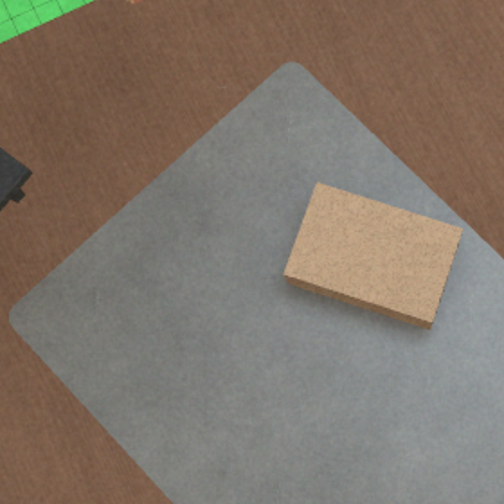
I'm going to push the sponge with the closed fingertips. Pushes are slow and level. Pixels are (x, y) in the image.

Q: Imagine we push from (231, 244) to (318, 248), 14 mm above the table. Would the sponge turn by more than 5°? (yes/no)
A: no
